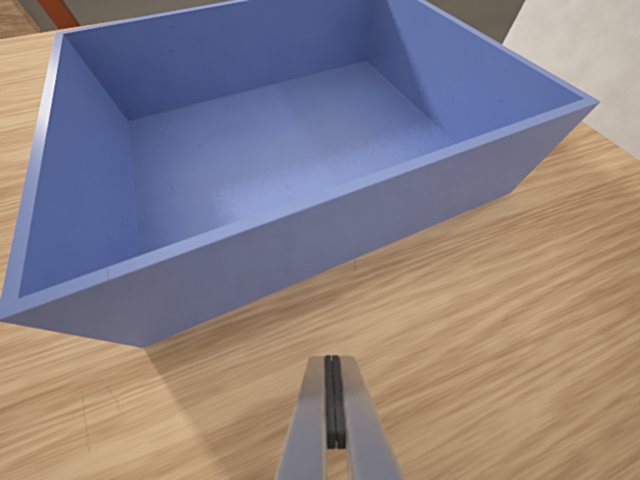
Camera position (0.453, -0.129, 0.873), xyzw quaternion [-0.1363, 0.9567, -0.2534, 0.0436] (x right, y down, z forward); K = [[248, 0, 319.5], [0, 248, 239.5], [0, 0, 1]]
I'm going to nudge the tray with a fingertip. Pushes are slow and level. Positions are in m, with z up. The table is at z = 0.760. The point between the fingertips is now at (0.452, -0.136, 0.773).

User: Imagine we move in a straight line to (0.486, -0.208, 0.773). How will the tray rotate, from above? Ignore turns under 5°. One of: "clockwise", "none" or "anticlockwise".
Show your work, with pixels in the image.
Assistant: The push goes from (331, 361) to (304, 192).
In the image, it goes mostly up.
The center of mass is at (292, 130). Projected to the push's height, it's at (293, 136).
The push's line passes through the center of mass.
Pushing up, through the center of mass, slides it with almost no turn.
Answer: none
